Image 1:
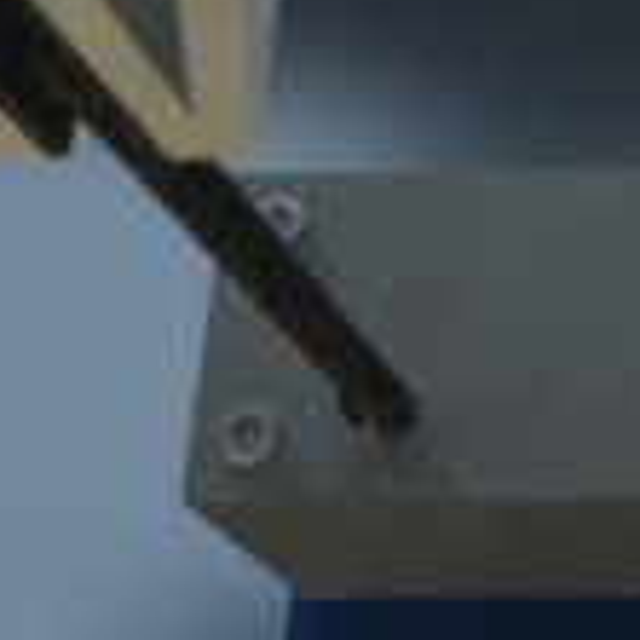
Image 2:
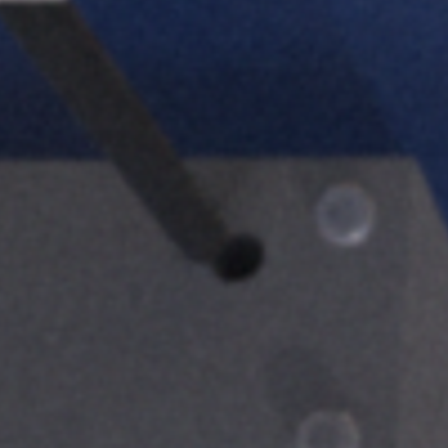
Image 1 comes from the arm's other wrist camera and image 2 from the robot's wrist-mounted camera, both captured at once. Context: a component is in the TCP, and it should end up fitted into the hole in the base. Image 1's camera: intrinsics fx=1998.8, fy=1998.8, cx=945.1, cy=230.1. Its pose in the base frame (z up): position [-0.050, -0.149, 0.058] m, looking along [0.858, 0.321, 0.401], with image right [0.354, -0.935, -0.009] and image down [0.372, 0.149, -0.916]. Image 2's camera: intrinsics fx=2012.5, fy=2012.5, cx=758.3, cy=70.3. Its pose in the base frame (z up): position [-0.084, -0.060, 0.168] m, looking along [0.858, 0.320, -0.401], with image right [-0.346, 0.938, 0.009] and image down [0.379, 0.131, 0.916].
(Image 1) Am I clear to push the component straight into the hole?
No. Shift the component 2.8 mm to the left and 1.3 mm toward the top of the picture. Then guide it straight in.
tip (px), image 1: (394, 413)
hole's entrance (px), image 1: (364, 399)
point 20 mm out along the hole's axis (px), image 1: (293, 315)
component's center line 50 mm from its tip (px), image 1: (185, 179)
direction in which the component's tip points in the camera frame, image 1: [0.00, 0.38, 0.93]
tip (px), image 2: (204, 241)
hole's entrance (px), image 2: (236, 256)
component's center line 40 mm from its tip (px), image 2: (53, 33)
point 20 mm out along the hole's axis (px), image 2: (172, 172)
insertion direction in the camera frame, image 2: [0.00, 0.40, 0.92]
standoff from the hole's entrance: 0.2 mm
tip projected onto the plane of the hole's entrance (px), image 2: (205, 241)
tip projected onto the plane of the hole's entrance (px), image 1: (395, 414)
